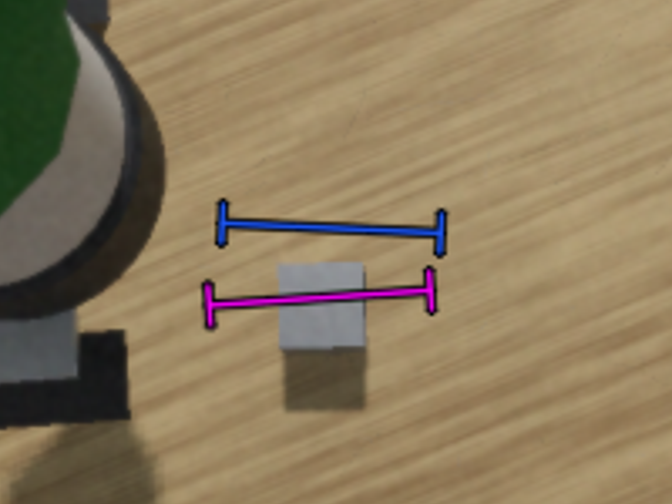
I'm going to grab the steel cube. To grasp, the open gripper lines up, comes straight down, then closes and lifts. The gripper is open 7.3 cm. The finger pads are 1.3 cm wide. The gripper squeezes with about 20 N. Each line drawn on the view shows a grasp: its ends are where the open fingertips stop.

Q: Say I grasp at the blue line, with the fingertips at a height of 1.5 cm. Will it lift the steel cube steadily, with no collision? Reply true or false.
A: false
